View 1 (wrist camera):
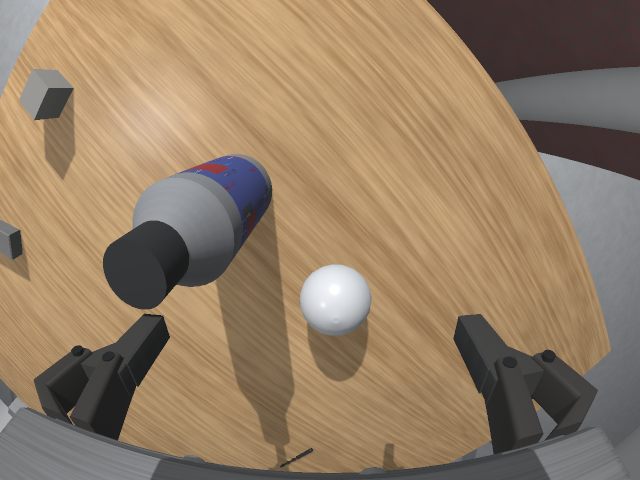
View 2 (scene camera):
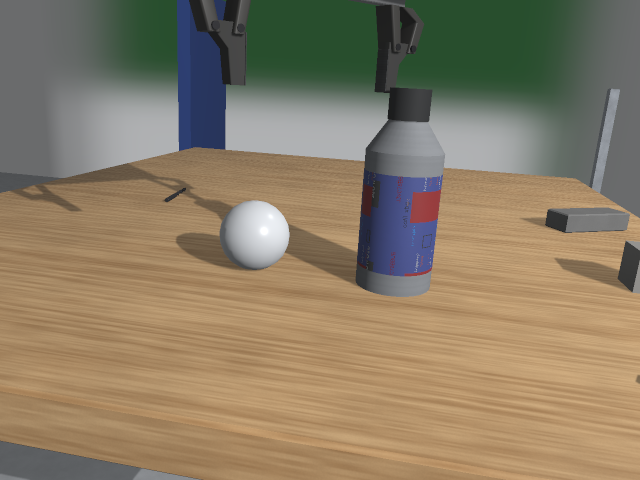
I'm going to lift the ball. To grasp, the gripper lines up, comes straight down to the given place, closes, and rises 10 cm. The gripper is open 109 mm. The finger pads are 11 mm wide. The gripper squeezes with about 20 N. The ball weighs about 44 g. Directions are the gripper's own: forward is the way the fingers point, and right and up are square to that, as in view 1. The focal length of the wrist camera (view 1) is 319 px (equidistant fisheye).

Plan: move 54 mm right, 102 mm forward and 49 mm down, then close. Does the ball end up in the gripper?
No
